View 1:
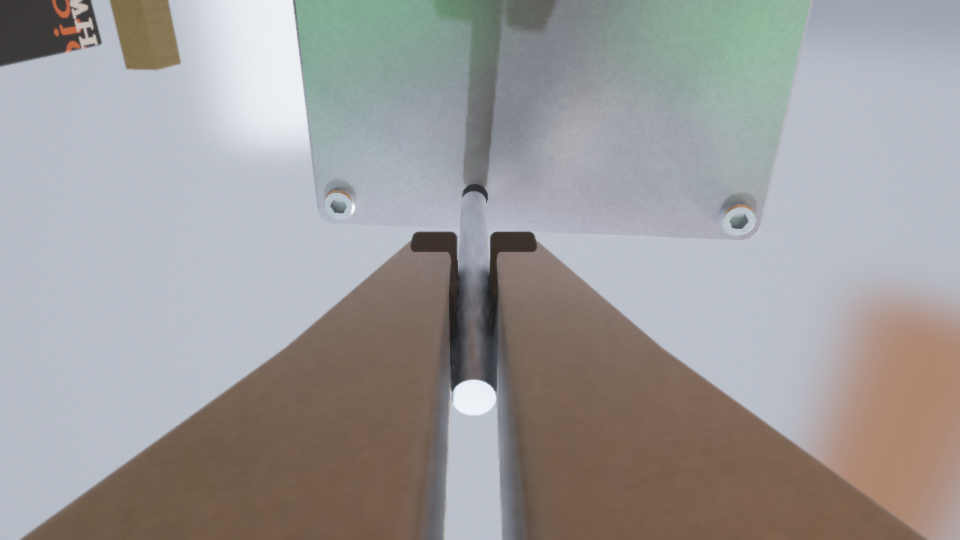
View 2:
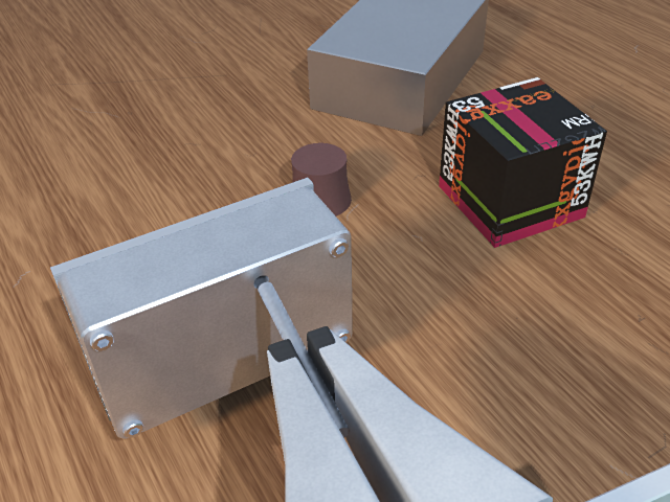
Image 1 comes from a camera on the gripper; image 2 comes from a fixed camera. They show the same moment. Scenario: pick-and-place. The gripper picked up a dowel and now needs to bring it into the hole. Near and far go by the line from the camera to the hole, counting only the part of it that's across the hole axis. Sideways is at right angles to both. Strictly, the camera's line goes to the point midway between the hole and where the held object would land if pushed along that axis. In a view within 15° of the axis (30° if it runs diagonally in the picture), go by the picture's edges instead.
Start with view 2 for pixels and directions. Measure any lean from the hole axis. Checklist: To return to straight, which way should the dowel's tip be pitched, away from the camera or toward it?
The tip should be pitched 3° toward the camera.

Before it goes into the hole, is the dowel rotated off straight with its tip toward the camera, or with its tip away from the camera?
It's rotated with its tip away from the camera.

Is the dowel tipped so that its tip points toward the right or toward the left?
Its tip points toward the right.

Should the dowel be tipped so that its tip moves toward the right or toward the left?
Its tip should move toward the left.
